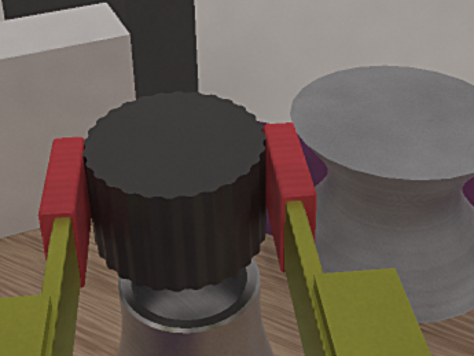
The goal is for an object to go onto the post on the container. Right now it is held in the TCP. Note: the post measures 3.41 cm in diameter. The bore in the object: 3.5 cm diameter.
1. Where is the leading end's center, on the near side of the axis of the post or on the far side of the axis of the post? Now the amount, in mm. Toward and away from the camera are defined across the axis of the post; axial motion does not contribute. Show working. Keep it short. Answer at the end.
Leading end at [180, 227], post at [189, 275]
Gap along the axis ≈ 13.7 mm
Pushed straight on, it lands at [183, 272]
Its miss has a component of 3.5 px to the far side
Scale that way ≈ 2.93 px/mm
Offset = 3.5 / 2.93 = 1.2 mm
So: 1.2 mm to the far side

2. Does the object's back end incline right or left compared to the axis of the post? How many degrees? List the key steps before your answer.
Leading end at [180, 227]
20 mm back along its center line: [175, 157]
If it were straight, that would be at [176, 155]
The difference has a component of 0.5 px left
At about 4.52 px/mm, that's 0.5 / 4.52 = 0.1 mm
Its back end leans asin(0.1 / 20) = 0° that way
So: 0°

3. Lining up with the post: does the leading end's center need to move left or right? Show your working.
Leading end at [180, 227], post at [189, 275]
Gap along the axis ≈ 13.7 mm
Pushed straight on, it lands at [183, 272]
Its miss has a component of 5.3 px left
Scale that way ≈ 4.16 px/mm
Offset = 5.3 / 4.16 = 1.3 mm
So: right

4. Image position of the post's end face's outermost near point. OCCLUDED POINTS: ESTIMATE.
[192, 328]
